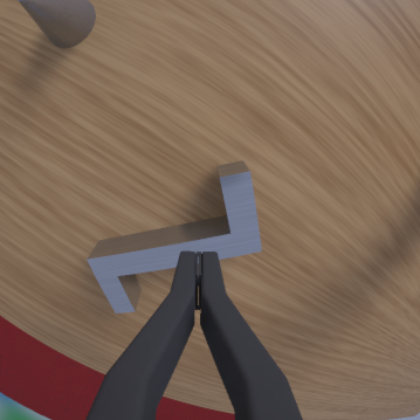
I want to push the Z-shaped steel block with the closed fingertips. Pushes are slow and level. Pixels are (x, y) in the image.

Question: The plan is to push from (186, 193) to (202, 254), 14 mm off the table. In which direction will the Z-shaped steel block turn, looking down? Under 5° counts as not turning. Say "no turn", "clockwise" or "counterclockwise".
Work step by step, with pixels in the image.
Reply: In the image, it goes mostly down.
The center of mass is at (171, 246).
The push's line passes right of the center of mass.
Pushing down, right of the center of mass, turns it clockwise.
Answer: clockwise
